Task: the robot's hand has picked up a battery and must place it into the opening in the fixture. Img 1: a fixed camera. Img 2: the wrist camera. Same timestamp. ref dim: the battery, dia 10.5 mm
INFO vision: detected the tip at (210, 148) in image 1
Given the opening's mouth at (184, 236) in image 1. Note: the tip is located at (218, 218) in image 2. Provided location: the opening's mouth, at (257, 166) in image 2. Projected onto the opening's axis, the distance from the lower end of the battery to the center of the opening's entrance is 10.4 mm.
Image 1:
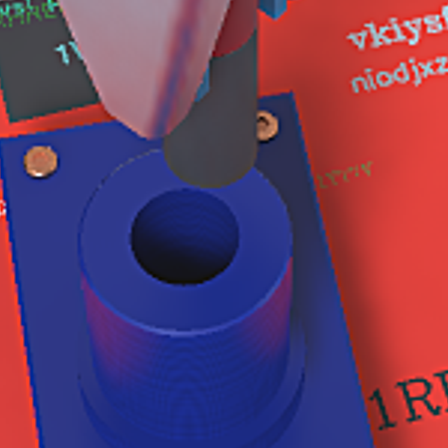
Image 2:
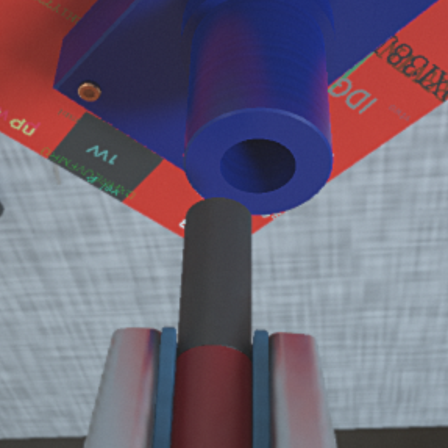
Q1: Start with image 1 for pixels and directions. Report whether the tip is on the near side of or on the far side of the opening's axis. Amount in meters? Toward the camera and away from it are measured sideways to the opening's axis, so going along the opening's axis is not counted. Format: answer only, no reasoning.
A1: far side, 0.0052 m
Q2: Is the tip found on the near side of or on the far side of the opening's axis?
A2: far side
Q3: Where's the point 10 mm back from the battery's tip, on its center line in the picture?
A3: (209, 101)
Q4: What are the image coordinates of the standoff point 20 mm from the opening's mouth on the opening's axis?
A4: (180, 146)
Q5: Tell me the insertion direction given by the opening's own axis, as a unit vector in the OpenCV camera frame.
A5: [-0.01, 0.56, 0.83]
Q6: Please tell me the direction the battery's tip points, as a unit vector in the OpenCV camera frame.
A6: [-0.01, 0.56, 0.83]
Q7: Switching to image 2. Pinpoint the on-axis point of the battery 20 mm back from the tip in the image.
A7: (215, 324)
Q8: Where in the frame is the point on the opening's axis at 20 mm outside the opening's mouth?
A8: (258, 263)
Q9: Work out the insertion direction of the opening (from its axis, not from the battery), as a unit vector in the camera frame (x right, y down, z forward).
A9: [0.03, -0.80, 0.60]
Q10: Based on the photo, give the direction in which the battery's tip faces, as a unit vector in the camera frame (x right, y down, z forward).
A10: [0.03, -0.80, 0.60]
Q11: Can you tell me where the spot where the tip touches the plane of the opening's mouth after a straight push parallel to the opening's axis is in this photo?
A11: (220, 170)
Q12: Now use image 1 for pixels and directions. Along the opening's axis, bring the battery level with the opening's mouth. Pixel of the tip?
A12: (212, 194)
